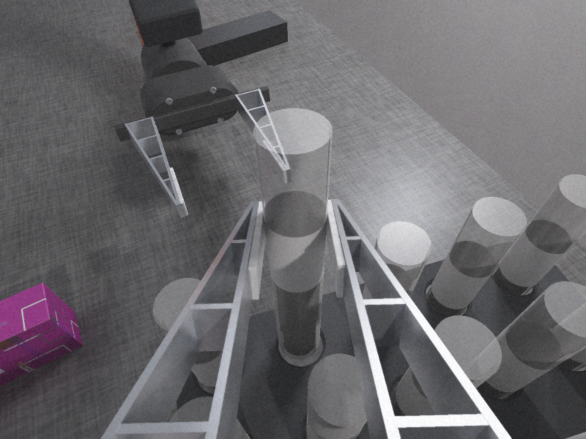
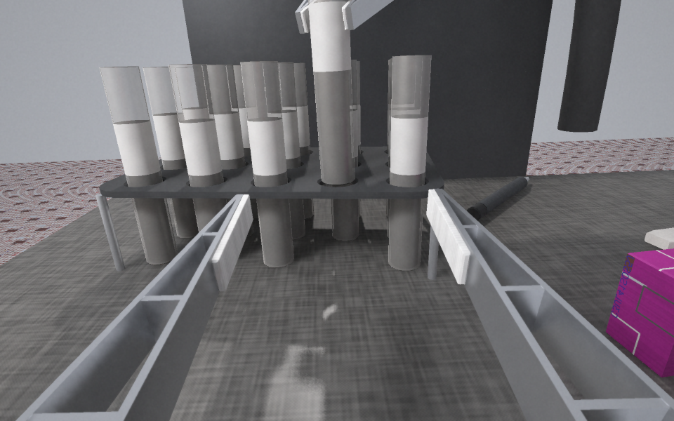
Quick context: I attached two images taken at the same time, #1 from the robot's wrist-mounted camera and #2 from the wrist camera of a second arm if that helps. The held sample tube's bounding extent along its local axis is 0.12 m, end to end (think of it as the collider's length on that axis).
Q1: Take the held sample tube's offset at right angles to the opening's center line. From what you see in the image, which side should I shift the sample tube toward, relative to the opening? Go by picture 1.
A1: The right

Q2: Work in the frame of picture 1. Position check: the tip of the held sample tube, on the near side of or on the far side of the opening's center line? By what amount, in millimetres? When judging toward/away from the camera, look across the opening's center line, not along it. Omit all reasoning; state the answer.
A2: Far side, 0.8 mm

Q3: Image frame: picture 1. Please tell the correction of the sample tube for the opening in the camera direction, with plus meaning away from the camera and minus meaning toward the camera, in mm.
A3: -0.8 mm

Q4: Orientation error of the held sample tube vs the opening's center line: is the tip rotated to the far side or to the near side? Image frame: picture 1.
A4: Near side

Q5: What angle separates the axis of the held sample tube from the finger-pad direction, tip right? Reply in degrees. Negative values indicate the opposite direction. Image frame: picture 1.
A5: 0.1
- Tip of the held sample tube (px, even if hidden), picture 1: (299, 340)
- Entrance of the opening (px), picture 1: (300, 342)
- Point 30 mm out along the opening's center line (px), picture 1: (300, 315)
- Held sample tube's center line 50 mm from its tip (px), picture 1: (297, 283)
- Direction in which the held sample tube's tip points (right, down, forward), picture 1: [0.03, 0.67, 0.74]
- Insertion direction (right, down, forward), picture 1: [0.02, 0.63, 0.78]
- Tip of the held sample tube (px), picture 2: (338, 180)
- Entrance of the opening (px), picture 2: (337, 181)
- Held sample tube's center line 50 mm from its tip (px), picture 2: (333, 90)
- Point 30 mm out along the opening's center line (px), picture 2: (336, 128)
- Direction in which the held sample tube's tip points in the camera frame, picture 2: [0.05, 0.91, 0.41]
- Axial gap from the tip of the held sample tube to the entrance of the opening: 0.7 mm
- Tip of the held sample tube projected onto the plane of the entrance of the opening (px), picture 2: (338, 181)
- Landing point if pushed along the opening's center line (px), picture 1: (299, 340)
